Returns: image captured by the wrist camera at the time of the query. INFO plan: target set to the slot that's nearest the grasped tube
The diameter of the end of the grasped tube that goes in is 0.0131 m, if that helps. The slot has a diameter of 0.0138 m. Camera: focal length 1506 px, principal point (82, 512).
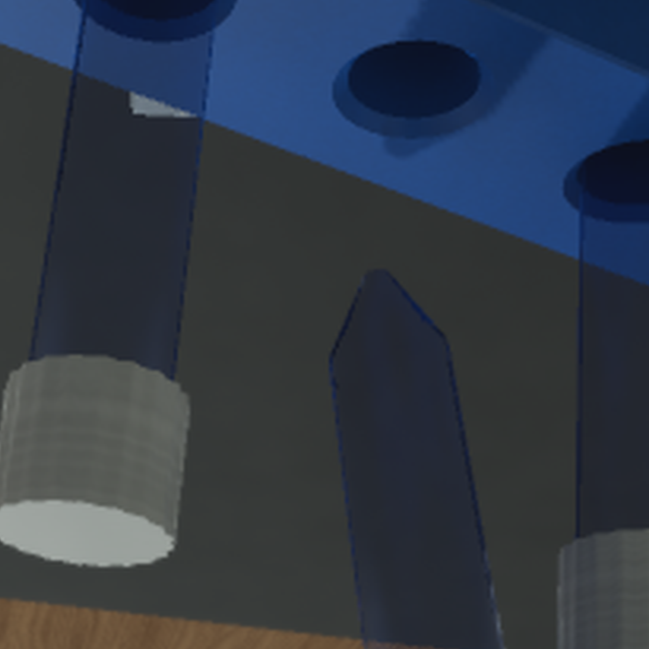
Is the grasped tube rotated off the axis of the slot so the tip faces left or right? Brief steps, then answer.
Tip at (377, 279)
30 mm back along its center line: (409, 491)
If it were straight, that would be at (361, 523)
The difference has a component of 45.7 px right
At about 9.63 px/mm, that's 45.7 / 9.63 = 4.7 mm
Its rear end leans asin(4.7 / 30) = 9° that way, so its tip points left
Final answer: Left
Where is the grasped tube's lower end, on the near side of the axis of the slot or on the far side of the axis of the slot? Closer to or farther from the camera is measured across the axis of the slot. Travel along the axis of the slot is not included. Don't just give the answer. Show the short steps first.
Tip at (377, 279), slot at (412, 91)
Gap along the axis ≈ 12.1 mm
Pushed straight in, it lands at (382, 188)
Its miss has a component of 97.2 px to the far side
Scale that way ≈ 5.21 px/mm
Offset = 97.2 / 5.21 = 18.7 mm
Final answer: Far side
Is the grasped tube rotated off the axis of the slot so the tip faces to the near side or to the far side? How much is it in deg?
Far side, 14°
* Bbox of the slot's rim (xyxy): [347, 50, 480, 130]
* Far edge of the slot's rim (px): (410, 130)
